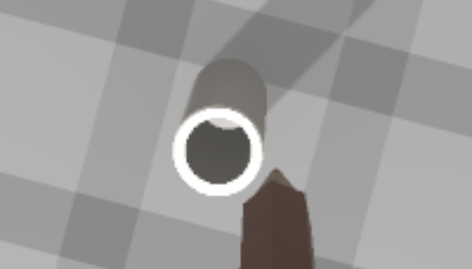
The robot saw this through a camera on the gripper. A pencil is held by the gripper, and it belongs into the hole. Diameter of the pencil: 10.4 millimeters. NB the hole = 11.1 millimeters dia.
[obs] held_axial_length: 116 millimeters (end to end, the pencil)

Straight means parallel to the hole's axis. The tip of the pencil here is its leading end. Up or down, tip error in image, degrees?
Up 1.6°
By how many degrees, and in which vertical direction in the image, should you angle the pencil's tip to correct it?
1.6° down
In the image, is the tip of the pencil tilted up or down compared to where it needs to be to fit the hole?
up
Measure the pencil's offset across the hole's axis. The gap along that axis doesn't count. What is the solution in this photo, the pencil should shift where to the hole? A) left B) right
A
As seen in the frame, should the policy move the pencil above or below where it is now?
Above
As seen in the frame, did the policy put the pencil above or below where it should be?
Below
